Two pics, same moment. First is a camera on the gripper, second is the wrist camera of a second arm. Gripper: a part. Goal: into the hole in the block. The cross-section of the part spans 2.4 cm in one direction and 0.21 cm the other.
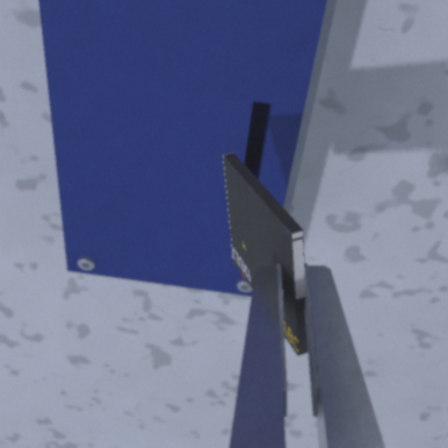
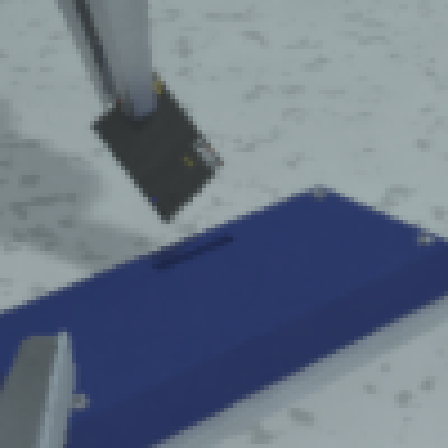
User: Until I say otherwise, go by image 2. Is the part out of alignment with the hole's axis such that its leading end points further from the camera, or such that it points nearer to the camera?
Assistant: nearer
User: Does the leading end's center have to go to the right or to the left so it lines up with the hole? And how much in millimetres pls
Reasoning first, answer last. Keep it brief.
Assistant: Leading end at [196, 194], hole at [194, 252]
Gap along the axis ≈ 18.1 mm
Pushed straight in, it lands at [199, 257]
Its miss has a component of 5.2 px to the right
Scale that way ≈ 3.79 px/mm
Offset = 5.2 / 3.79 = 1.4 mm
Final answer: 1.4 mm left
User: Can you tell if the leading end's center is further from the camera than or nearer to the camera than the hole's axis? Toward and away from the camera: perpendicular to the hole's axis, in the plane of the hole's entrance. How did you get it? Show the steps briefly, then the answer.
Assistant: Image 2: leading end at [196, 194], hole at [194, 252]
Image 1: leading end at [233, 208], hole at [255, 148]
Let g be the gap along the axis, d the offset away from image 2's camera, and s the offset to the right in image 2
s ≈ 1.4 mm
In image 2 it looks 14.9 mm out along the axis: 0.89 g + 0.46 d = 14.9
In image 1 it looks -2.9 mm across the axis (right is positive): 0.79 d - 0.62 s = -2.9
Solving: g = 18.1 mm, d = -2.6 mm
Final answer: nearer
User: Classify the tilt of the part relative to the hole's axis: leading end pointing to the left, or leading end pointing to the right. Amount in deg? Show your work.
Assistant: Leading end at [196, 194]
20 mm back along its center line: [150, 133]
If it were straight, that would be at [192, 122]
The difference has a component of 42.5 px to the left
At about 3.98 px/mm, that's 42.5 / 3.98 = 10.7 mm
Its back end leans asin(10.7 / 20) = 32° that way, so its leading end points to the right
Final answer: 32° right
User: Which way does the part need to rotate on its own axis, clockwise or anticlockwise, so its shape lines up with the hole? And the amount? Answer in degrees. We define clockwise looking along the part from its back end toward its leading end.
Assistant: 8° clockwise
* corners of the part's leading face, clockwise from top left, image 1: [222, 154], [232, 151], [242, 259], [233, 261]
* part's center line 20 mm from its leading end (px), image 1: [272, 259]
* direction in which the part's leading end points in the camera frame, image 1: [-0.35, -0.39, 0.85]
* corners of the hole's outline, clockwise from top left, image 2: [150, 266], [227, 235], [236, 239], [159, 271]
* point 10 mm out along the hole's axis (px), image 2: [192, 219]
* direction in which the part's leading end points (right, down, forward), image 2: [0.56, 0.77, 0.29]
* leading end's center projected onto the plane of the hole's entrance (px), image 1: [242, 145]
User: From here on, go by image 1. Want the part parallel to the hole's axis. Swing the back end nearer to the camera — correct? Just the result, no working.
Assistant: no
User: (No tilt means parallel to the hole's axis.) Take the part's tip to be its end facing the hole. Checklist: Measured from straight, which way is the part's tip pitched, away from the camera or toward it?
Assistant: The tip is pitched 24° away from the camera.
